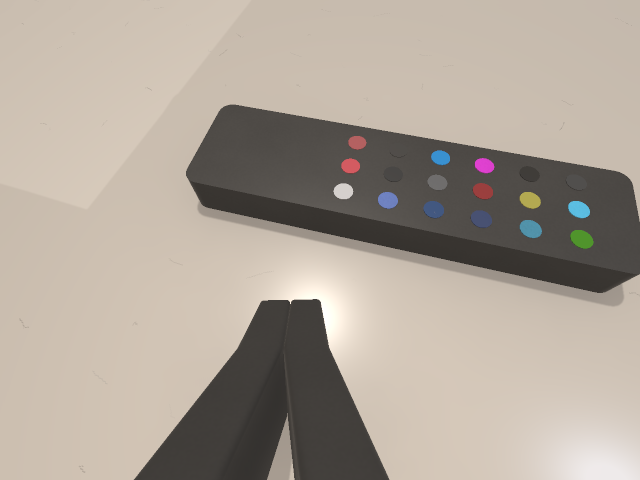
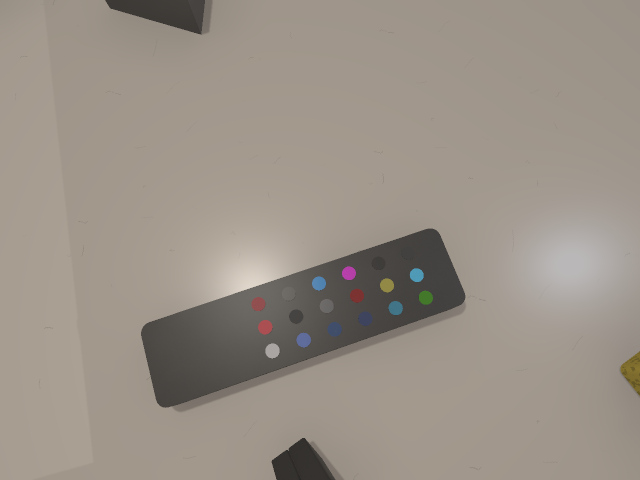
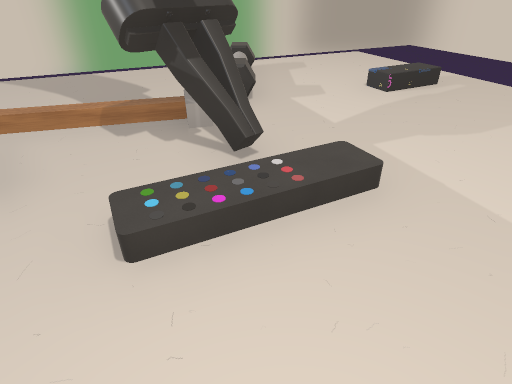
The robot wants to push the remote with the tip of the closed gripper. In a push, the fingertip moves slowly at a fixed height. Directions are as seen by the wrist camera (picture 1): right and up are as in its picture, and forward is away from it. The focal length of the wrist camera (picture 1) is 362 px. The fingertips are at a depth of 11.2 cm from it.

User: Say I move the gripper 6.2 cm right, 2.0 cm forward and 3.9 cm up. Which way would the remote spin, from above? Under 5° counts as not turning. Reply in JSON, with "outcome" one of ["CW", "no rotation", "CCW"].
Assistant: {"outcome": "CCW"}

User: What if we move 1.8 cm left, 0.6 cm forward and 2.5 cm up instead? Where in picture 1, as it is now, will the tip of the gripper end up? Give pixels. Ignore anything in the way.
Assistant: (239, 251)
